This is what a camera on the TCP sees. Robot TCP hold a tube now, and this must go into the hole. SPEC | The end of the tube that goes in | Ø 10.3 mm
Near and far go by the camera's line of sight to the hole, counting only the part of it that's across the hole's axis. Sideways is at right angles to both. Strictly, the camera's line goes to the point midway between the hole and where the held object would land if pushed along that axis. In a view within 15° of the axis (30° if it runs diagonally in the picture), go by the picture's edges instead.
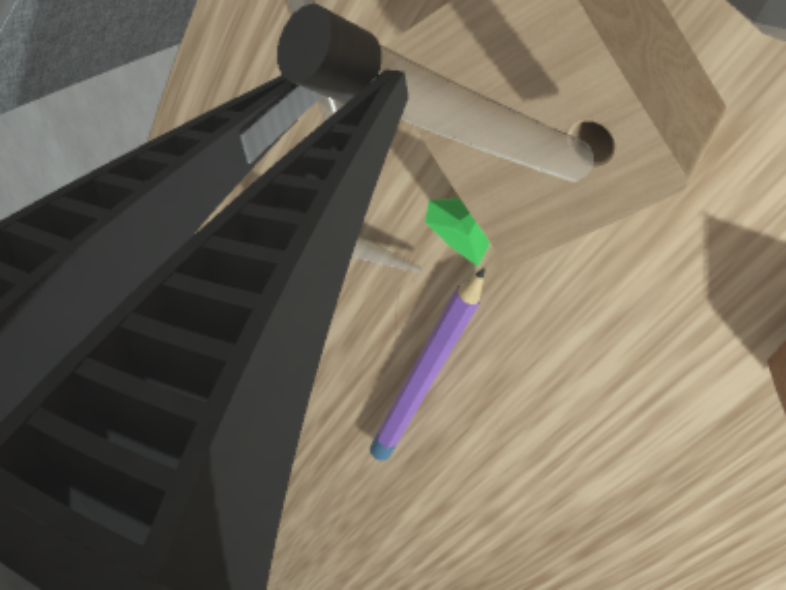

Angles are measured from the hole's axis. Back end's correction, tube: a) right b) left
a
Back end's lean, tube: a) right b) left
b
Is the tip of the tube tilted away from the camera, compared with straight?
Yes
